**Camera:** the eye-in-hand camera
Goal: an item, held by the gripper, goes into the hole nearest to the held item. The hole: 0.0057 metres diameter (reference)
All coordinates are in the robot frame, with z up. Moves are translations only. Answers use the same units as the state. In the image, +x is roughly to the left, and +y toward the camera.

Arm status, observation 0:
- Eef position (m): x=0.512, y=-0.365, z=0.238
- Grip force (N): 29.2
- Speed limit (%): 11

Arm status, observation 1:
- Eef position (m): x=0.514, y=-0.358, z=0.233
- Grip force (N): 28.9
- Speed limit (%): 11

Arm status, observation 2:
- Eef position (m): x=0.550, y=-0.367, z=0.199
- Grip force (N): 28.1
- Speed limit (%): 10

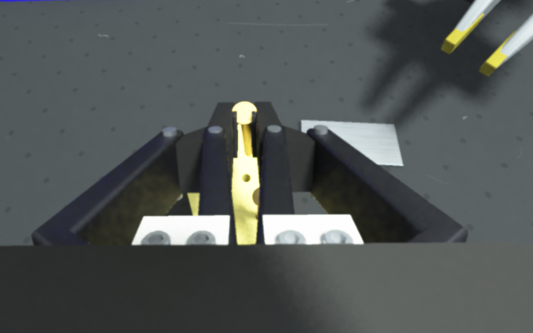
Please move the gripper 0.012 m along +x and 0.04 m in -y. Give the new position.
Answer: x=0.562, y=-0.407, z=0.199
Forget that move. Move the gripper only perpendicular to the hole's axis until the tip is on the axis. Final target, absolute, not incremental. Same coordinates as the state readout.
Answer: x=0.552, y=-0.365, z=0.199
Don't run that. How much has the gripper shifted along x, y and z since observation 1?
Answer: x=0.036, y=-0.009, z=-0.034
